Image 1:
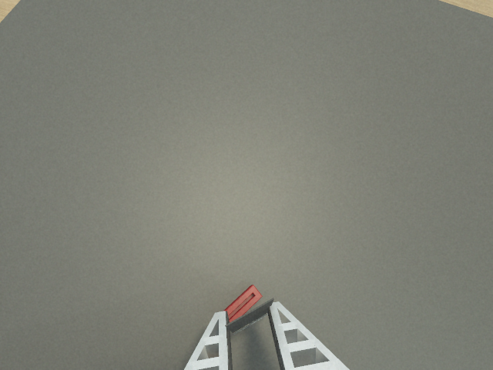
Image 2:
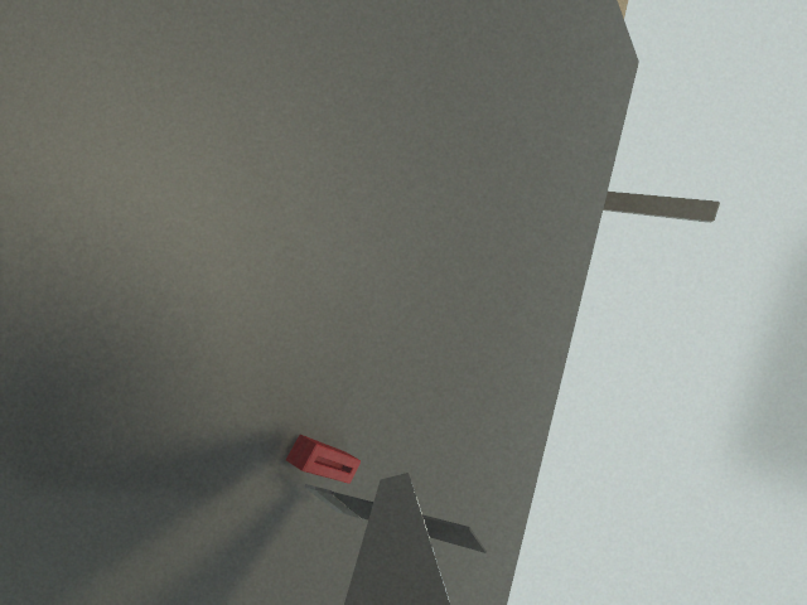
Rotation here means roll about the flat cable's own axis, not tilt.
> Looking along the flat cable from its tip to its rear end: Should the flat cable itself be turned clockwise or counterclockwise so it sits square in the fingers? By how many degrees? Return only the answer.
counterclockwise, 18°

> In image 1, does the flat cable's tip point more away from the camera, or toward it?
away

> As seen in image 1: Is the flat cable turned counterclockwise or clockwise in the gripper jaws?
counterclockwise

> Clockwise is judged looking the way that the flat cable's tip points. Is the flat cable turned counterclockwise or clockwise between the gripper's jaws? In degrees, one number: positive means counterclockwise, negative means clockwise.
18

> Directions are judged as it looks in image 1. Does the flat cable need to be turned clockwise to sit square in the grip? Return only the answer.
yes
